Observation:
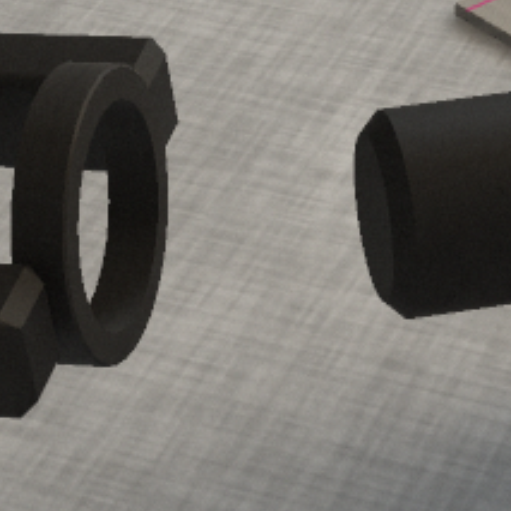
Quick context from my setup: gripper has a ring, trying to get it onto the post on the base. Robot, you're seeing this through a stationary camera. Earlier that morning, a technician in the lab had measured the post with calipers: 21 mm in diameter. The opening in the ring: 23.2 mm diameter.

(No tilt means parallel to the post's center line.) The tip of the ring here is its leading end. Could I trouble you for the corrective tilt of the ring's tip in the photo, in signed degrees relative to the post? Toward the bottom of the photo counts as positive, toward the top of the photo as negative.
-10°

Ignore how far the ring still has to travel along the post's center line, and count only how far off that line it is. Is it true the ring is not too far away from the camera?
No

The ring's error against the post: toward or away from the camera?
Away

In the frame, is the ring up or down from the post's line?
It's up from the line in the frame.

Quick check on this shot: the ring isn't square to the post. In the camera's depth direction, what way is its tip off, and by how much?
Toward the camera, 25°

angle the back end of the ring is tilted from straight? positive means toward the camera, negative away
-25°
